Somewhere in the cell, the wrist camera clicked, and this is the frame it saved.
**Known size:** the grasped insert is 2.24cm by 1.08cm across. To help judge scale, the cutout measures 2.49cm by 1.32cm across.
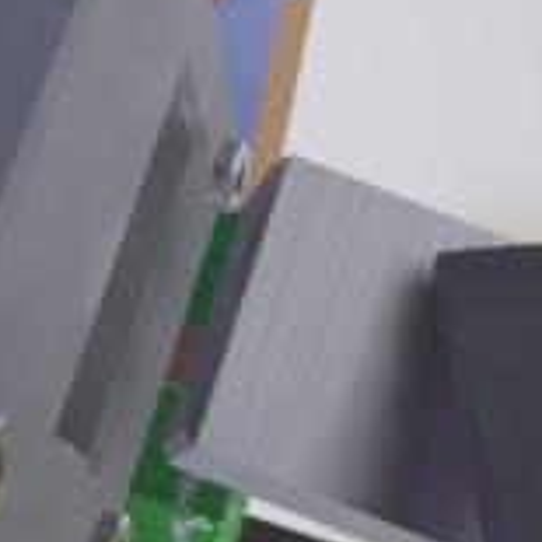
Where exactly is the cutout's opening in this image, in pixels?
(141, 272)
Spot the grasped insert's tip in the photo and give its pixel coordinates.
(217, 305)
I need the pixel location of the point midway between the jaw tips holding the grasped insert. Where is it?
(476, 365)
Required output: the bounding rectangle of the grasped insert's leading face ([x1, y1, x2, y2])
[162, 164, 272, 445]
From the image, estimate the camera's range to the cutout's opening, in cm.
8.4 cm
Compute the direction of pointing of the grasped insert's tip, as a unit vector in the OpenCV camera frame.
[-0.93, -0.36, 0.03]
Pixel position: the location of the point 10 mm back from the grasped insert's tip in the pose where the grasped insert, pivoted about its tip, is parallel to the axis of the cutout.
(351, 343)
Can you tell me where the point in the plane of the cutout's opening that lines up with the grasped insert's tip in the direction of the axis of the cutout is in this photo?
(161, 289)
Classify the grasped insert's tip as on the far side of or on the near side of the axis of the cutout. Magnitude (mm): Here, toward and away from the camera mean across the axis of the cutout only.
8 mm to the far side
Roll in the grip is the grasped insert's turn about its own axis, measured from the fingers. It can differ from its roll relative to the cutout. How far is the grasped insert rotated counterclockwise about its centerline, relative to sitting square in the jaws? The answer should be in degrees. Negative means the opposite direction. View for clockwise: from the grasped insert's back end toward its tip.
22
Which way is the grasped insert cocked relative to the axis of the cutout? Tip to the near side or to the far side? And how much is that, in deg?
16° to the near side
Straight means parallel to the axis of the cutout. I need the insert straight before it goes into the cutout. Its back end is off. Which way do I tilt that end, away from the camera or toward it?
Toward the camera.
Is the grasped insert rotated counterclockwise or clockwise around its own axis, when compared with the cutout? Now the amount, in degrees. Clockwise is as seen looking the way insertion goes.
2° clockwise
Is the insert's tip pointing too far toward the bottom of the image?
No
